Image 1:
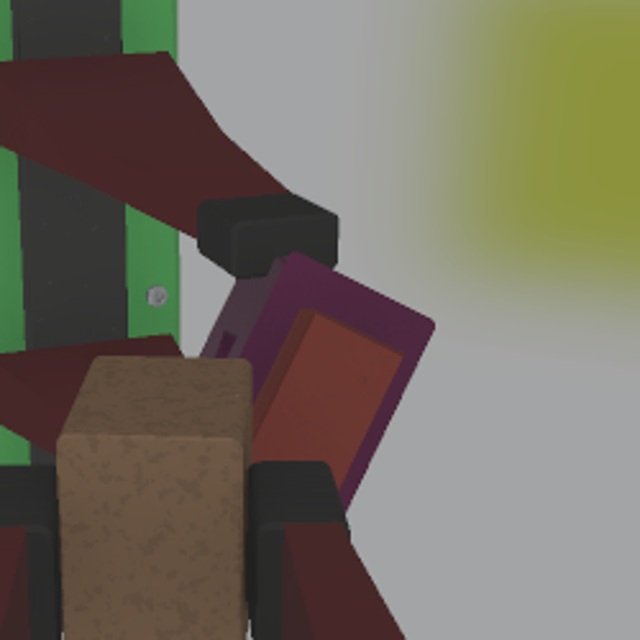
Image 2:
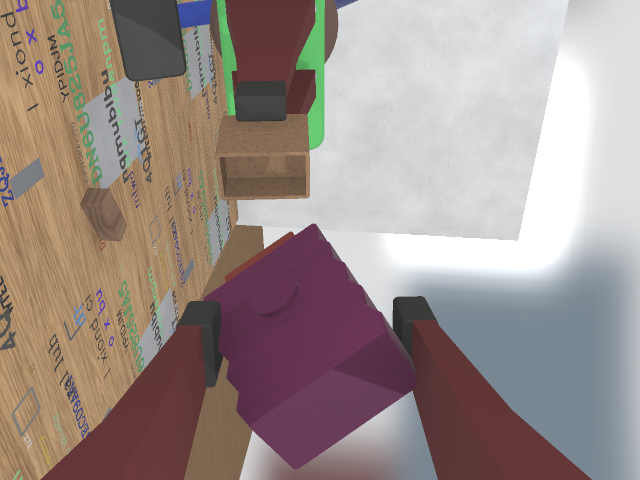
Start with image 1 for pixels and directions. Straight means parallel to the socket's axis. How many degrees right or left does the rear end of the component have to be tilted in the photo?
9° right.
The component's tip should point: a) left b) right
a
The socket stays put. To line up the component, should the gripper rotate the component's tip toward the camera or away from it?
Rotate the tip 18° away from the camera.
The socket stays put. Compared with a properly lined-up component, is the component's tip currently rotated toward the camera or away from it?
The tip is rotated 18° toward the camera.
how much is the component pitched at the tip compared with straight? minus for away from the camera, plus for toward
+18°
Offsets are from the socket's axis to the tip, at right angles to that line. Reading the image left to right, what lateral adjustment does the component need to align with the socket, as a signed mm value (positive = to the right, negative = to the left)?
-17 mm
